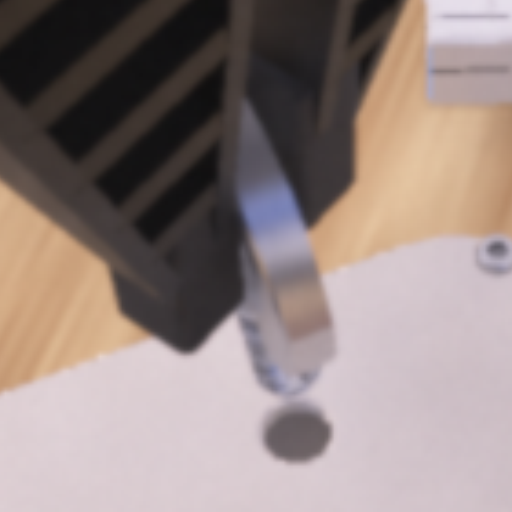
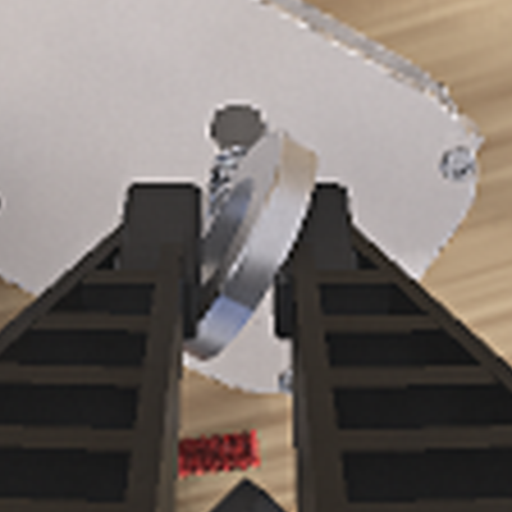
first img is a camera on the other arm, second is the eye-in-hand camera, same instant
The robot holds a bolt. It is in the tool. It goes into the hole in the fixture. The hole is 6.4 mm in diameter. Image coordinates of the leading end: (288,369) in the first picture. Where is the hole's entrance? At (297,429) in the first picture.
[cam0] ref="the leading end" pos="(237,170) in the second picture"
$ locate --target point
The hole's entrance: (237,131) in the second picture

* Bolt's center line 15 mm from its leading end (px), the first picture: (258,250)
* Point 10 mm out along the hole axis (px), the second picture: (237,171)
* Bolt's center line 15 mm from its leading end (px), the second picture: (236,230)
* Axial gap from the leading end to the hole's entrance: 9.7 mm
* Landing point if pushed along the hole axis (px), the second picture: (237,132)
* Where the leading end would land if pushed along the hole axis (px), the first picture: (298,430)
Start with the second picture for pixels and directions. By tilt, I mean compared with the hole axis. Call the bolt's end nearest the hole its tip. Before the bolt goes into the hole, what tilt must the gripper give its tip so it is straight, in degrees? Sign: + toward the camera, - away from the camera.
+5°
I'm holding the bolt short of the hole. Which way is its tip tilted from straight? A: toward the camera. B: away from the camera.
B
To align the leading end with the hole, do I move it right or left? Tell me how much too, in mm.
0.0 mm
